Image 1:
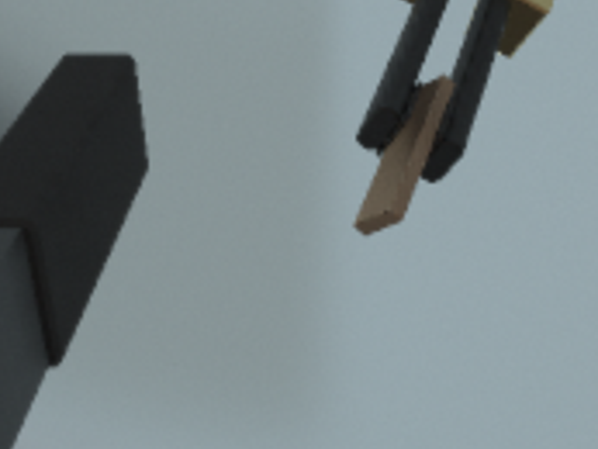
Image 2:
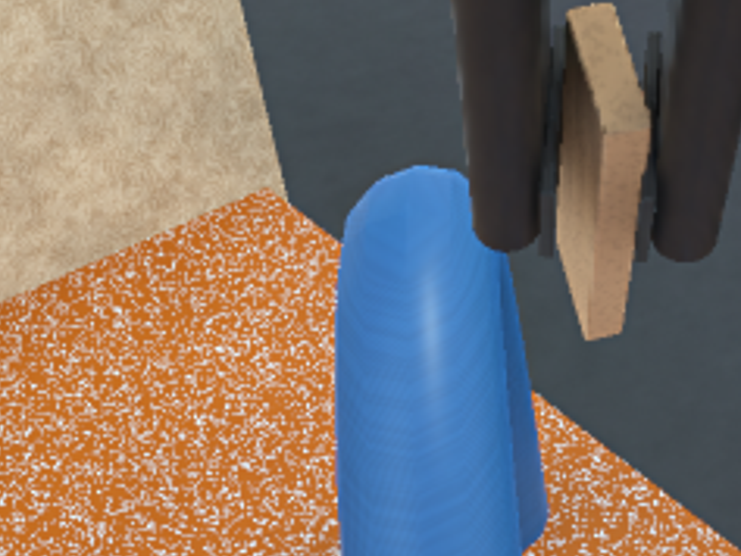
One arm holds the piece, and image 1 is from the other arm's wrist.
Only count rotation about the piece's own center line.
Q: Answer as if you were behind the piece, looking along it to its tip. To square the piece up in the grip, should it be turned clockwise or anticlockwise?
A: Clockwise
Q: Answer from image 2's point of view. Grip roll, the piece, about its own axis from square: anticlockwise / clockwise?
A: Anticlockwise
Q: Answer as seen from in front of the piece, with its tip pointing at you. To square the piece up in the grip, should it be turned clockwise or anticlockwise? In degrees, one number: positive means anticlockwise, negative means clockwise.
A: 18
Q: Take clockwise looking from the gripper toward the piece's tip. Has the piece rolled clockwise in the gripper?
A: No
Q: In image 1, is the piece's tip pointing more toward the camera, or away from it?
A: Toward
